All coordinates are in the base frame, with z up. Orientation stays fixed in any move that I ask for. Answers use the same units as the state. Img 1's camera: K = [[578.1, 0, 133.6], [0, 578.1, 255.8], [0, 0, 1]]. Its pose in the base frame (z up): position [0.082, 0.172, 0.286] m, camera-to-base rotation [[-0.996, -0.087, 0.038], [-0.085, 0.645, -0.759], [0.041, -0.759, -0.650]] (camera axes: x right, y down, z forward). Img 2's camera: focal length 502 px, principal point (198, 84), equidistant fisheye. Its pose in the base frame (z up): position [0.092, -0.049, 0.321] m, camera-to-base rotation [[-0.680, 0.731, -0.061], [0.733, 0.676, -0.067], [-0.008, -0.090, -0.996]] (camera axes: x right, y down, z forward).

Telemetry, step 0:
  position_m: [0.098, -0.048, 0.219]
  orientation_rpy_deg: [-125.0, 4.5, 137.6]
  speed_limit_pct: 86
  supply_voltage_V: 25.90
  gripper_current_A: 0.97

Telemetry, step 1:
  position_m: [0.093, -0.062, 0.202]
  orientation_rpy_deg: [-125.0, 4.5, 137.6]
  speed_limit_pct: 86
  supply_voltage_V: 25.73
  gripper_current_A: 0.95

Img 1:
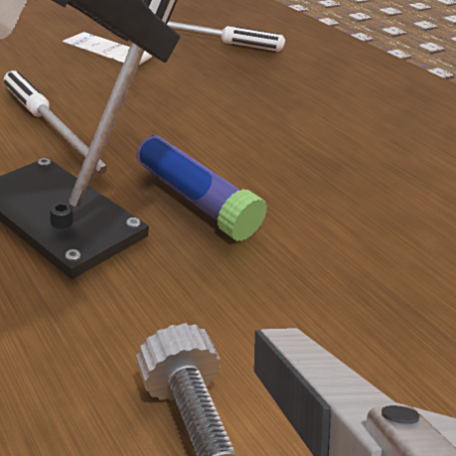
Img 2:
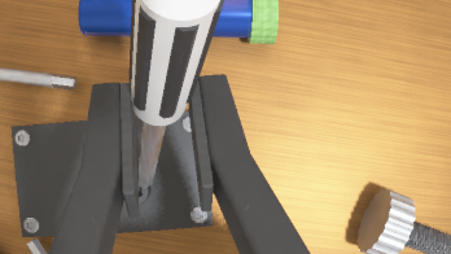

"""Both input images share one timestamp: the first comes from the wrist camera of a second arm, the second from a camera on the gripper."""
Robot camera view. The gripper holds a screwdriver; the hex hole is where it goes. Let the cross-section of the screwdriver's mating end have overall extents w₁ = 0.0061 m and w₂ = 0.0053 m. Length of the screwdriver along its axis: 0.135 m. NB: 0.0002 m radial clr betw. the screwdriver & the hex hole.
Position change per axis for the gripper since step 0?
[-0.005, -0.014, -0.017]

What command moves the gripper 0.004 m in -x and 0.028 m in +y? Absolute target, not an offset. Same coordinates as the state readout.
[0.089, -0.034, 0.202]

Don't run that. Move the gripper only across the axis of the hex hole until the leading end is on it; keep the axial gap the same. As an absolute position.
[0.099, -0.062, 0.202]
